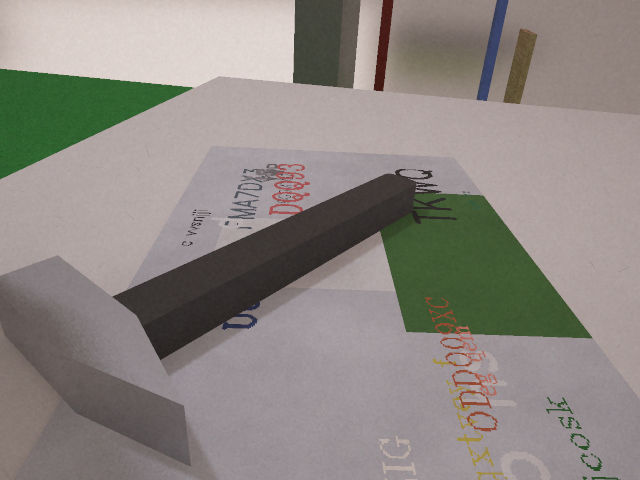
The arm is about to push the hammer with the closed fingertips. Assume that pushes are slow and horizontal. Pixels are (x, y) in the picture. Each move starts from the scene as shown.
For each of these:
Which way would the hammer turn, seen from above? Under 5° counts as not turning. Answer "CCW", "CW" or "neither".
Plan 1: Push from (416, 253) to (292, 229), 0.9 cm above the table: CCW
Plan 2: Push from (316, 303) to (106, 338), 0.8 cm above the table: CCW
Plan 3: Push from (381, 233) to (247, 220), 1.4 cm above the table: CCW
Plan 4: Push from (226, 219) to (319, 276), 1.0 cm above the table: CW
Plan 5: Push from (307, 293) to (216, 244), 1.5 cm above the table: CCW
